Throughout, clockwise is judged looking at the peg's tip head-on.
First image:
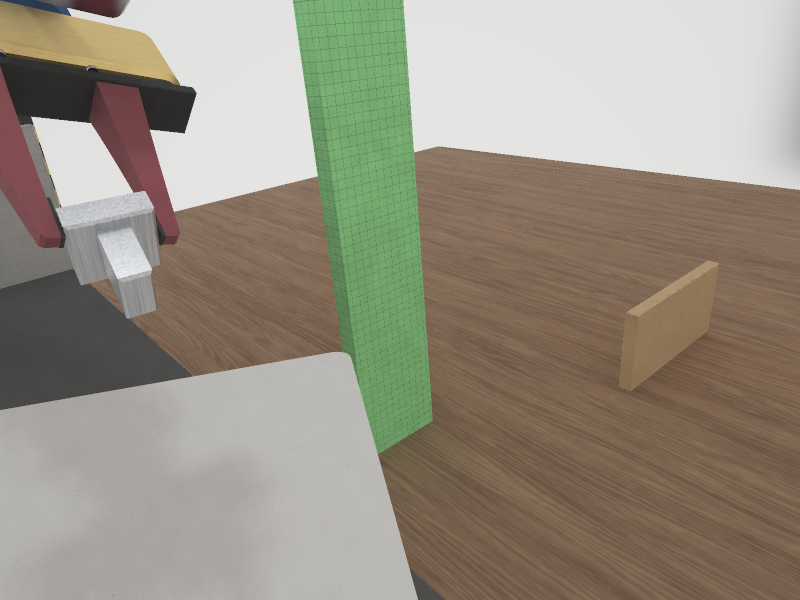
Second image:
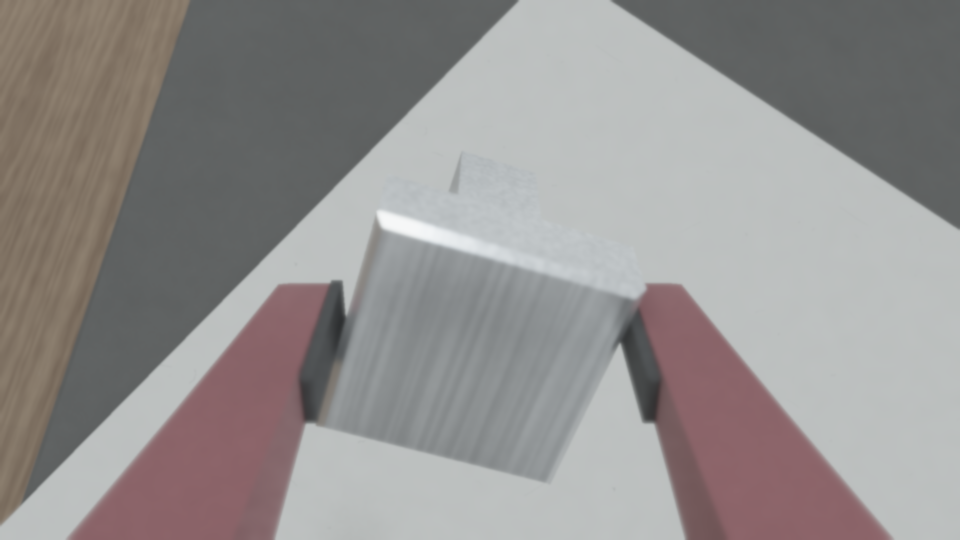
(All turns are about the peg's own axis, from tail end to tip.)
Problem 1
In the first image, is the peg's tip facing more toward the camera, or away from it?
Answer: toward
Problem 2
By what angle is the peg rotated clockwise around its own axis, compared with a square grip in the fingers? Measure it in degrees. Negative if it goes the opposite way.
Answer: -18
